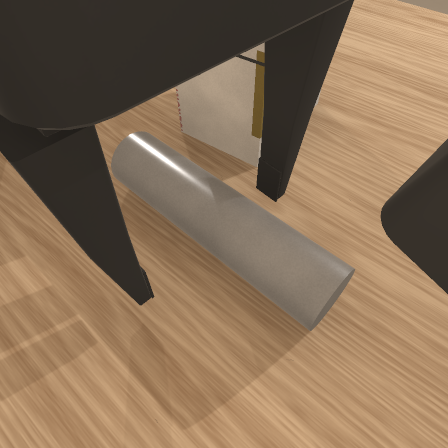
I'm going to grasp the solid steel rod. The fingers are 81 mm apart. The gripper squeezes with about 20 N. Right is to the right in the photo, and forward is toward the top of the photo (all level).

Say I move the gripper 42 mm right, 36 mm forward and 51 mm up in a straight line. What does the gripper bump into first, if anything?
Nothing
